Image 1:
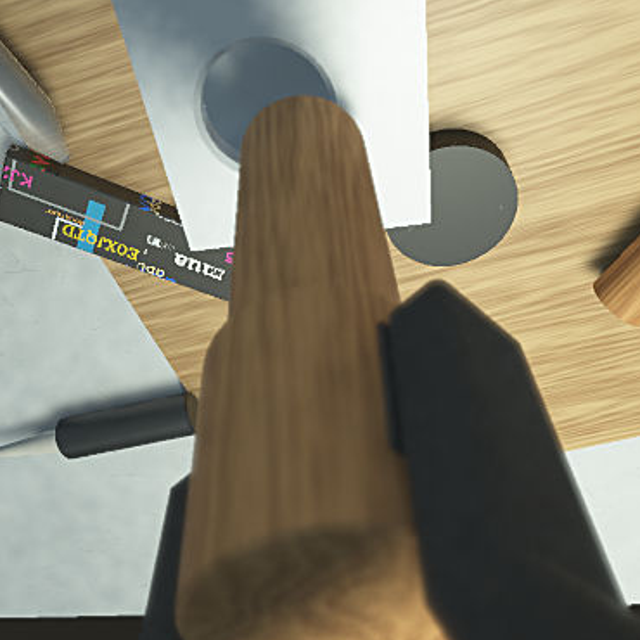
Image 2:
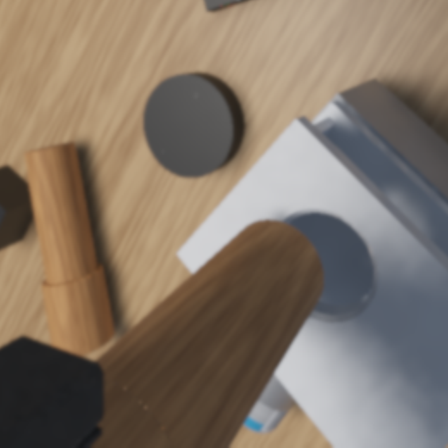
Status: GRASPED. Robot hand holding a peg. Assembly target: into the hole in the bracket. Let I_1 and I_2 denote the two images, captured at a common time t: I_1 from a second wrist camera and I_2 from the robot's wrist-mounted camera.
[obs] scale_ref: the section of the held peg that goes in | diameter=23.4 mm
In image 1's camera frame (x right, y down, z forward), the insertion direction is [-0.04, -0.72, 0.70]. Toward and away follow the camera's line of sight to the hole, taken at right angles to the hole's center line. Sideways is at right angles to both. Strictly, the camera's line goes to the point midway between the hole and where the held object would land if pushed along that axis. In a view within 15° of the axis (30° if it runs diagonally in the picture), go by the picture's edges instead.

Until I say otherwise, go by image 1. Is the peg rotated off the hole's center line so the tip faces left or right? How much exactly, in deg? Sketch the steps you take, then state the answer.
Tip at (304, 159)
50 mm back along its center line: (316, 325)
If it were straight, that would be at (304, 336)
The difference has a component of 10.4 px right
At about 7.46 px/mm, that's 10.4 / 7.46 = 1.4 mm
Its rear end leans asin(1.4 / 50) = 2° that way, so its tip points left
So: 2° left
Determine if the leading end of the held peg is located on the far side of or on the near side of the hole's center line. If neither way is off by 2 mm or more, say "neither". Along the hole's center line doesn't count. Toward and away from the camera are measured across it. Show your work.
Image 1: tip at (304, 159), hole at (266, 113)
Image 2: tip at (275, 268), hole at (321, 265)
Let g be the gap along the axis, d the offset away from image 1's camera, and s the offset to the right in image 1
s ≈ 7.2 mm
In image 1 it looks 7.0 mm out along the axis: 0.4 g + 0.91 d - 0.06 s = 7.0
In image 2 it looks 7.5 mm out along the axis: 0.49 g - 0.28 d + 0.83 s = 7.5
Solving: g = 6.2 mm, d = 5.4 mm
So: Far side
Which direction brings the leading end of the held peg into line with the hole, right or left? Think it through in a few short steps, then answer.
Tip at (304, 159), hole at (266, 113)
Gap along the axis ≈ 6.2 mm
Pushed straight in, it lands at (303, 144)
Its miss has a component of 38.8 px right
Scale that way ≈ 5.35 px/mm
Offset = 38.8 / 5.35 = 7.3 mm
So: Left
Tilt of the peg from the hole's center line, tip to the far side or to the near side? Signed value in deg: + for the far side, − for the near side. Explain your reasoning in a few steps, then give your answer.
Tip at (304, 159)
50 mm back along its center line: (316, 325)
If it were straight, that would be at (304, 336)
The difference has a component of 11.4 px to the near side
At about 5.73 px/mm, that's 11.4 / 5.73 = 2.0 mm
Its rear end leans asin(2.0 / 50) = 2° that way, so its tip points to the far side
So: +2
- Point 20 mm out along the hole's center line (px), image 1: (261, 166)
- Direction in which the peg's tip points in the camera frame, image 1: [-0.08, -0.69, 0.72]
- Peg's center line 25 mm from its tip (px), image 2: (226, 327)
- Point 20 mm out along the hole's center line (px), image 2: (291, 304)
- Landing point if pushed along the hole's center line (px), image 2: (285, 258)
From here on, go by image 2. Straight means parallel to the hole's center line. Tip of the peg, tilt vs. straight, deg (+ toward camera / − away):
2°
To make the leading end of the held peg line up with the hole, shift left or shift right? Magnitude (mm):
7.1 mm right
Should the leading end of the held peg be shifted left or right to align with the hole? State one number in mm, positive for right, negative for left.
+7.1
